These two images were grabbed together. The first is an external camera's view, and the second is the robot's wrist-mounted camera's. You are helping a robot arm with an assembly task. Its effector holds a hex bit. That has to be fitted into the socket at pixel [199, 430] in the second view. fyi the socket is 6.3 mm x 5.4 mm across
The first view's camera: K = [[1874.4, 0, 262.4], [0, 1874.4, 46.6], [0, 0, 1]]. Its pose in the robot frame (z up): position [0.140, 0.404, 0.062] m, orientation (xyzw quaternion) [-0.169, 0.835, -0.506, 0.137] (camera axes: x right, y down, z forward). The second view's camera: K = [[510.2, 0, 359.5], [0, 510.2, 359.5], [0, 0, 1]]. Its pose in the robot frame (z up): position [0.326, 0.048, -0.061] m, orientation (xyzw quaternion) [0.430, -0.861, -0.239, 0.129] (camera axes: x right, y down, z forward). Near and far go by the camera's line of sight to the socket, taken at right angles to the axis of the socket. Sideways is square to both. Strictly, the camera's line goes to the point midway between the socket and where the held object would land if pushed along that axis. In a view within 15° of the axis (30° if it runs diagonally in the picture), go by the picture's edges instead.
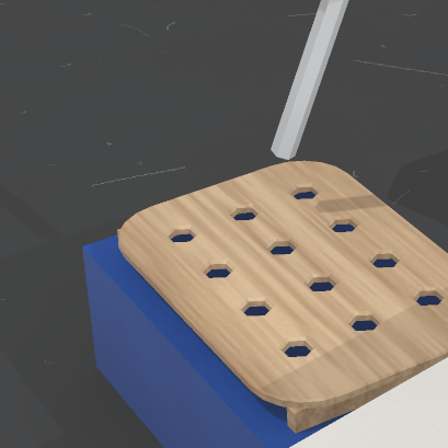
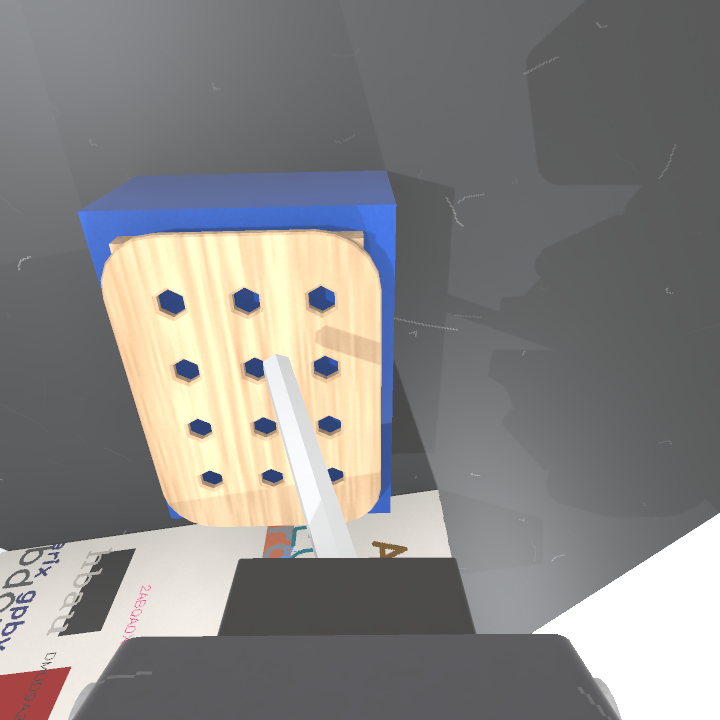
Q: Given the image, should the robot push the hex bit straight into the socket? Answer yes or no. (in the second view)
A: No. Tilt the hex bit's back end 19° to the left and 2° toward the viewer, pivoting on its tip. Shift the hex bit 11 mm to the left and 34 mm away from the viewer. Then guide it straight in.

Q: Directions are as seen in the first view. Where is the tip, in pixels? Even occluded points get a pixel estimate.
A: (282, 153)

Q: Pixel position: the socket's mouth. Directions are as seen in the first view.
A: (256, 306)

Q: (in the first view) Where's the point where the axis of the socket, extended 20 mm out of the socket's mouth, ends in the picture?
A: (250, 222)

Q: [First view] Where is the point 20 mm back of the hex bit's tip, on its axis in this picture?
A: (309, 75)

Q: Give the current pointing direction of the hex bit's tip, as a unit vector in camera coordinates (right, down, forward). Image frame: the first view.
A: [-0.28, 0.86, 0.43]

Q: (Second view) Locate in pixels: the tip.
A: (275, 363)

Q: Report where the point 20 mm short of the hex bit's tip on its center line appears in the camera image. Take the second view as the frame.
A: (300, 443)

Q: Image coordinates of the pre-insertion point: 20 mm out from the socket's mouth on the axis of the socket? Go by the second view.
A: (174, 493)

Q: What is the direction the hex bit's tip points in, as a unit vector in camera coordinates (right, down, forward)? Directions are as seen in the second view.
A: [-0.31, -0.62, 0.72]

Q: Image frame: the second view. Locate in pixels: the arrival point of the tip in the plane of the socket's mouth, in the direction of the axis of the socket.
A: (284, 326)

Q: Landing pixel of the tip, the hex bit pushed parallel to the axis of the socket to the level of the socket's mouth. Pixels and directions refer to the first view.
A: (286, 212)
